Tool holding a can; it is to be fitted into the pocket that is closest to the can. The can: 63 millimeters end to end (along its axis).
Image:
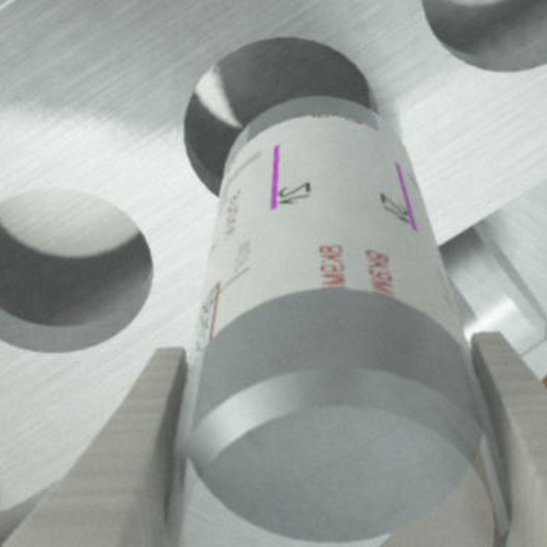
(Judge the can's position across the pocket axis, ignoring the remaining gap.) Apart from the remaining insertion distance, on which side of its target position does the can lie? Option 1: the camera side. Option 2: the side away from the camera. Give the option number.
2
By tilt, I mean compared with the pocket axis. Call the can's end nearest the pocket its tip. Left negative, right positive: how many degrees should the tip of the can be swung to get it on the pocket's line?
-6°
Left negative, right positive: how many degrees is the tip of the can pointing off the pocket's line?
6°
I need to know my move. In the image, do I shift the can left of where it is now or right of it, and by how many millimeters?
Left of it, 3.4 mm
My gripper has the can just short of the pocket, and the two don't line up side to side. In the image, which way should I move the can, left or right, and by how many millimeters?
Left, 3.4 mm
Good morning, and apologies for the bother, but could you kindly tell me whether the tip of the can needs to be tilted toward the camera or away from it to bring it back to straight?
Toward
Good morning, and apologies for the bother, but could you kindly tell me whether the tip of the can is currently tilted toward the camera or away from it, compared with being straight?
Away
